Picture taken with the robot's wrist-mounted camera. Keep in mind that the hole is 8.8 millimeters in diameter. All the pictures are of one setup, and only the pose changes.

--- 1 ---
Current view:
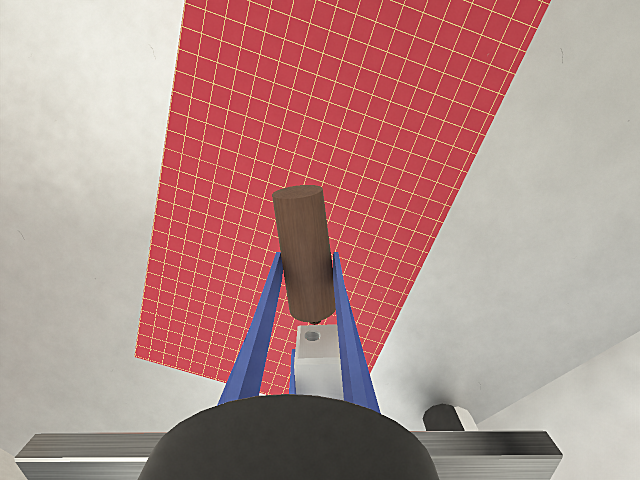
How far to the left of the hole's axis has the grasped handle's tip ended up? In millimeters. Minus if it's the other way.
-2.2
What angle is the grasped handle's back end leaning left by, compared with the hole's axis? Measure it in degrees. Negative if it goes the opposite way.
4
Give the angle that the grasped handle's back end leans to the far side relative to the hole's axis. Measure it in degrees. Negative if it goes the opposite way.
-2
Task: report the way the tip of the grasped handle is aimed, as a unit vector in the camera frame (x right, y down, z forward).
[0.10, 0.91, 0.41]

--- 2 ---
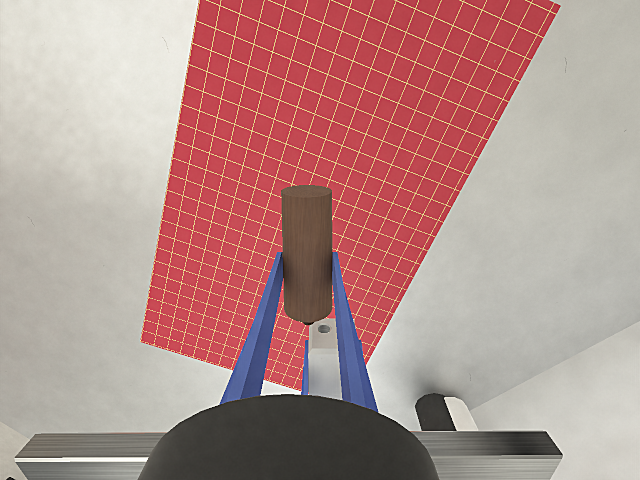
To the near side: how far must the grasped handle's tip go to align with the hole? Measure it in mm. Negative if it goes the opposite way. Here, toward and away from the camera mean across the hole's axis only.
-15.2
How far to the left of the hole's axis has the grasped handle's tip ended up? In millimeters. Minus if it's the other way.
10.5
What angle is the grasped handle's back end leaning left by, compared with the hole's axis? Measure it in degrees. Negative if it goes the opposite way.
0
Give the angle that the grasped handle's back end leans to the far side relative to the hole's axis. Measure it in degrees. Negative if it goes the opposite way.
0
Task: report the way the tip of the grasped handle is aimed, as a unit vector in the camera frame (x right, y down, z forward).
[-0.01, 0.92, 0.40]

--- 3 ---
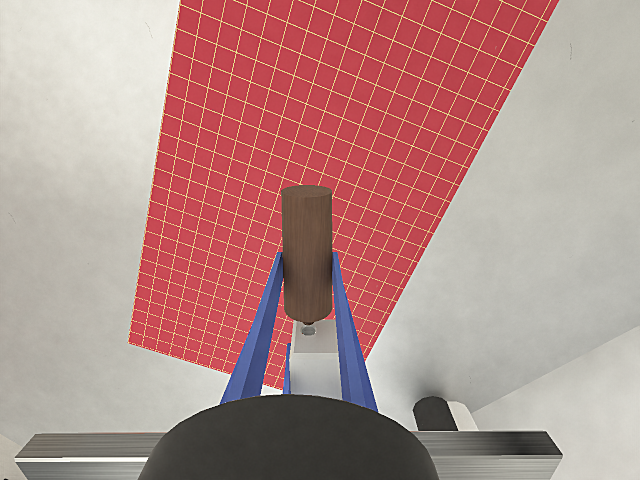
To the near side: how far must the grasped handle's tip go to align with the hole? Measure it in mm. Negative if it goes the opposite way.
0.0
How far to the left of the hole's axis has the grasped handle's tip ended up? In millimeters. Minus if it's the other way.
0.0
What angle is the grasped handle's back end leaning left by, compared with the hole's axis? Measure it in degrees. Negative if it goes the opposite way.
0
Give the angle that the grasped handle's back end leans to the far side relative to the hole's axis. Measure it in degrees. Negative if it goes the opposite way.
0
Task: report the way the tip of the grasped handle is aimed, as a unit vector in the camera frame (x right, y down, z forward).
[-0.01, 0.92, 0.40]

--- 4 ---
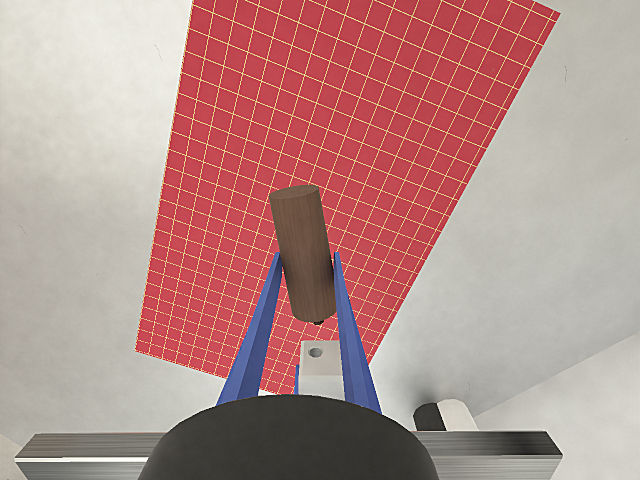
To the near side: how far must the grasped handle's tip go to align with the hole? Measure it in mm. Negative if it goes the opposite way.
-3.8
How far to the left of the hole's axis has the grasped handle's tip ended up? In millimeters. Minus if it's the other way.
-1.7
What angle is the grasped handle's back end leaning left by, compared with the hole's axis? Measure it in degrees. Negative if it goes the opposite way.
9
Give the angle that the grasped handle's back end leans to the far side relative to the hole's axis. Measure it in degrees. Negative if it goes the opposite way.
0
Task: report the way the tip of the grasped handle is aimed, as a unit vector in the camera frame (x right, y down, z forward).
[0.15, 0.91, 0.39]

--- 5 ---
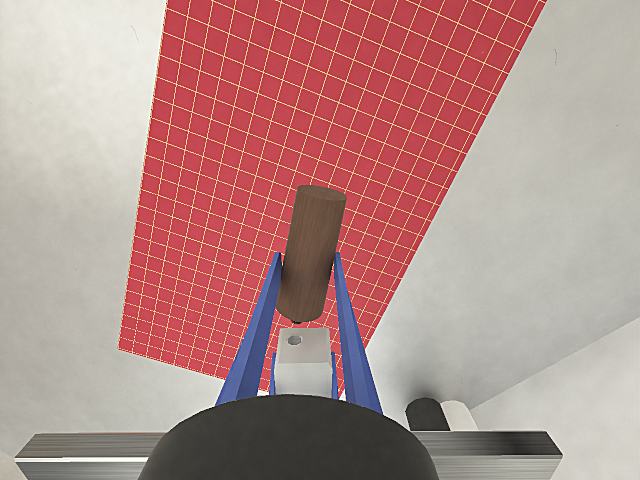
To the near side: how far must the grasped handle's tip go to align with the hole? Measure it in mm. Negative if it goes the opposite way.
2.7
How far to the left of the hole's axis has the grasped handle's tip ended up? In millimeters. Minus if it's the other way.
-1.8
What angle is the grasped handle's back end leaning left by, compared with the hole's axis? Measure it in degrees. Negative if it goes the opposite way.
-11
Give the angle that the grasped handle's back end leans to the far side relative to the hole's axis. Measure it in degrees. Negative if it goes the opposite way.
-1
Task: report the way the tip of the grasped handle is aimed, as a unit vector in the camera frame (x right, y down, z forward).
[-0.19, 0.90, 0.40]

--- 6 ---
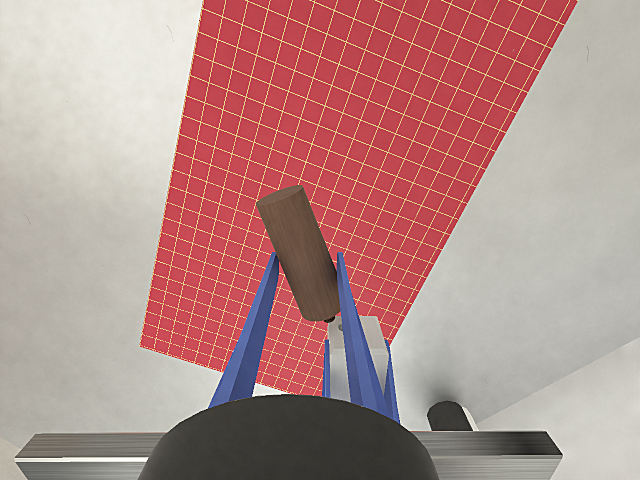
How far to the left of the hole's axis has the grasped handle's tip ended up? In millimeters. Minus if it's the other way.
10.1
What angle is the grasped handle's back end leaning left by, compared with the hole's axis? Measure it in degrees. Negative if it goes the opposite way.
19
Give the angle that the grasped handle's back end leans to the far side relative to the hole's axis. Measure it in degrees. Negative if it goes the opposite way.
-3
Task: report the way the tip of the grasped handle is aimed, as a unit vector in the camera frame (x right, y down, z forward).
[0.32, 0.87, 0.38]

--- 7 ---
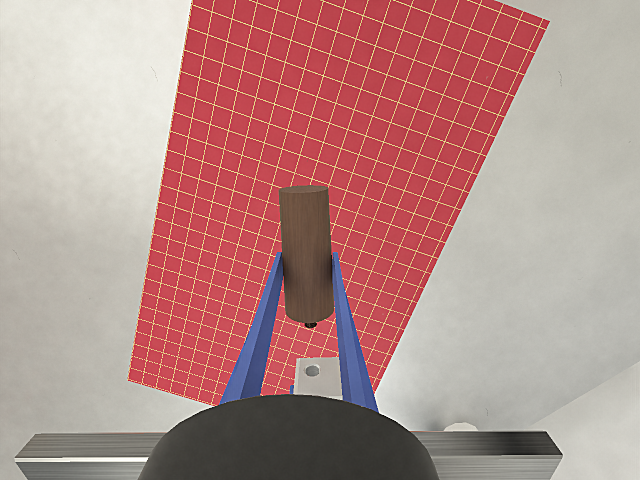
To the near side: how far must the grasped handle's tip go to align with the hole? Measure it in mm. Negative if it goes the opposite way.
11.5
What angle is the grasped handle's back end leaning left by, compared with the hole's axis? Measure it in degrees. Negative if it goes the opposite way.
0
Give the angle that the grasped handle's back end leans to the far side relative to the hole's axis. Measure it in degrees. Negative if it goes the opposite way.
0
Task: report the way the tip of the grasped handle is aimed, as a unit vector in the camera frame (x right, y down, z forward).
[0.03, 0.95, 0.32]
